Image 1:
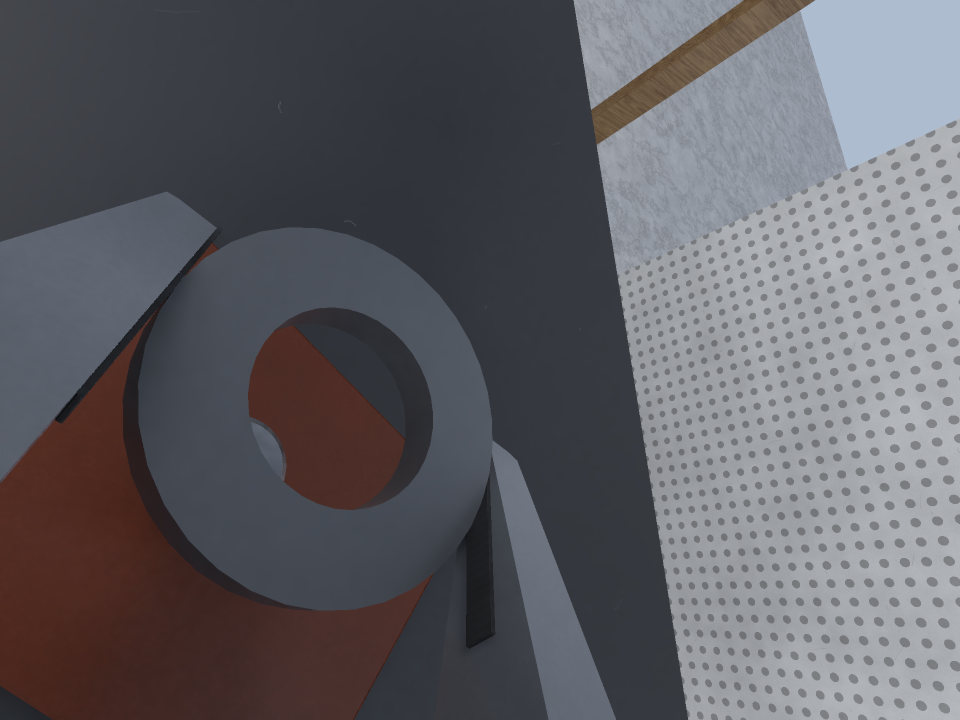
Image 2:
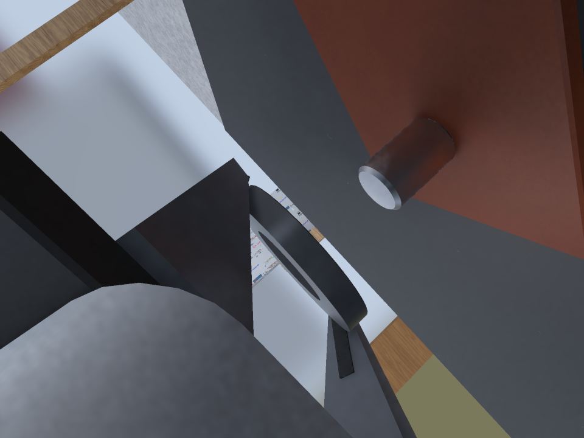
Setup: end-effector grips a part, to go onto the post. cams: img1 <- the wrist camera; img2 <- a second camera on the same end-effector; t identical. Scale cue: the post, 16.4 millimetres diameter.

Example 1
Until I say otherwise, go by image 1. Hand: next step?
It's lined up and straight, so push it straight on.
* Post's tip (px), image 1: (240, 463)
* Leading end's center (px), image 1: (325, 415)
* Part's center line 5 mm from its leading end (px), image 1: (343, 407)
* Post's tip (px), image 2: (376, 190)
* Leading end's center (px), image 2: (306, 249)
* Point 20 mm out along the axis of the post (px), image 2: (325, 236)
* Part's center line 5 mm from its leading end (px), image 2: (292, 261)
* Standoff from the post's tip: 26.3 mm
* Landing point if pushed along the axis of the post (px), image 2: (371, 190)
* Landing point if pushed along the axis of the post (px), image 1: (248, 449)
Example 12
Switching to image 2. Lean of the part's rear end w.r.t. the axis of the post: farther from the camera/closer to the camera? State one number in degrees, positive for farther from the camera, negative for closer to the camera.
0
